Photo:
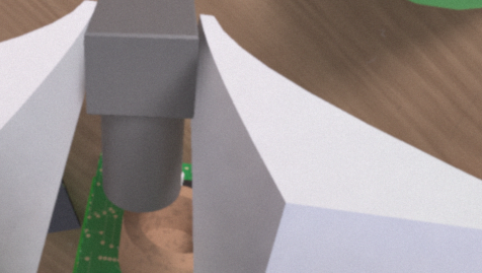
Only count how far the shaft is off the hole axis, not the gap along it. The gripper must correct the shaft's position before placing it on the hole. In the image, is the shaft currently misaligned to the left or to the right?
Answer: To the left
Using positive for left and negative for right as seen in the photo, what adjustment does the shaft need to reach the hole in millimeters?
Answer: -10.0 mm
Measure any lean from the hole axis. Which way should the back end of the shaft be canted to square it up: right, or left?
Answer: It should be canted right.
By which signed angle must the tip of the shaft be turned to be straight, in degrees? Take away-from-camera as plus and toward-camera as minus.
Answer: -2°
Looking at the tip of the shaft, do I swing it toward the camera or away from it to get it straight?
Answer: Toward
